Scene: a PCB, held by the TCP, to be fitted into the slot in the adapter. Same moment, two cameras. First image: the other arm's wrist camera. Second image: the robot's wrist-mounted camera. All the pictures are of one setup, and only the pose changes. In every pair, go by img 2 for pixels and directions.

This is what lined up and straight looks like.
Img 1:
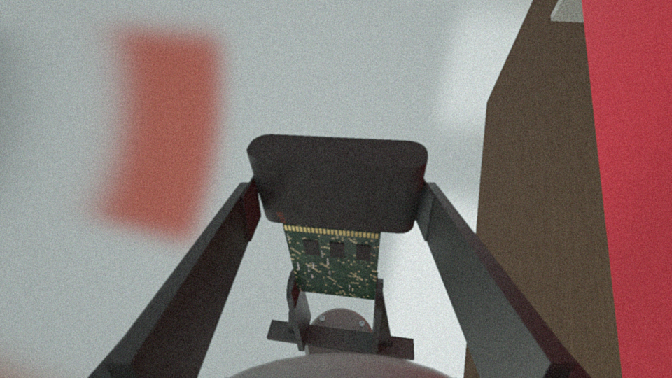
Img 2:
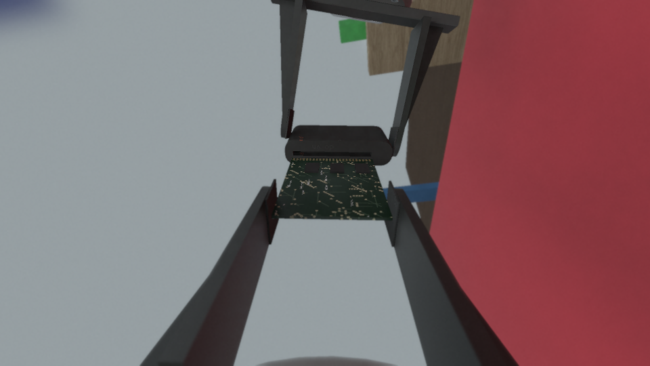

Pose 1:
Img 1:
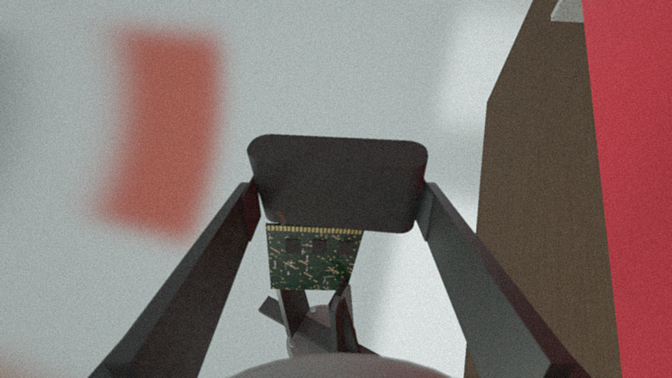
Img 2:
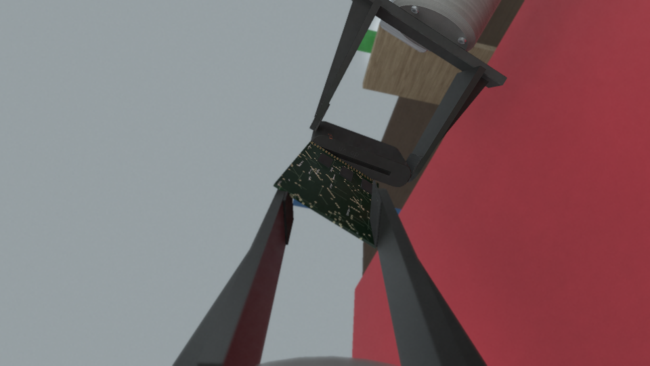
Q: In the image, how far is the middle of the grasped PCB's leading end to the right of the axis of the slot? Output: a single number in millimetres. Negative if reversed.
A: -7

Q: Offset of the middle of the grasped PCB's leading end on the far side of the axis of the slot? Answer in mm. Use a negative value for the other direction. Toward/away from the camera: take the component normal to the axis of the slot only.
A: -4

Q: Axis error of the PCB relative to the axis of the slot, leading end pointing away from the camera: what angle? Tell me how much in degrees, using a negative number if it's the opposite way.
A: +4

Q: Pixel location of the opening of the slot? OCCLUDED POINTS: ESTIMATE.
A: (354, 161)
